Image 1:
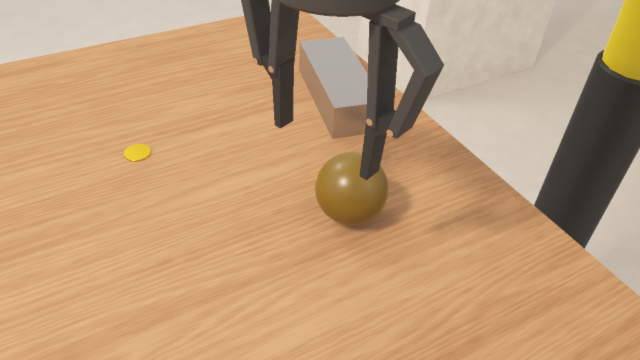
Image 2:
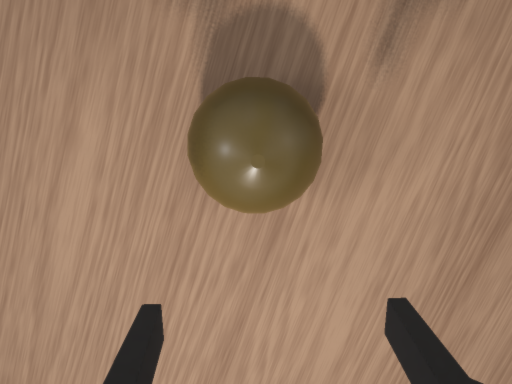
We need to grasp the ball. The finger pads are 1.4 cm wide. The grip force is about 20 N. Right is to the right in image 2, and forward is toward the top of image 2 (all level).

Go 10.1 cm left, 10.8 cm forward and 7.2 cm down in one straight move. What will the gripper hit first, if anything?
Nothing
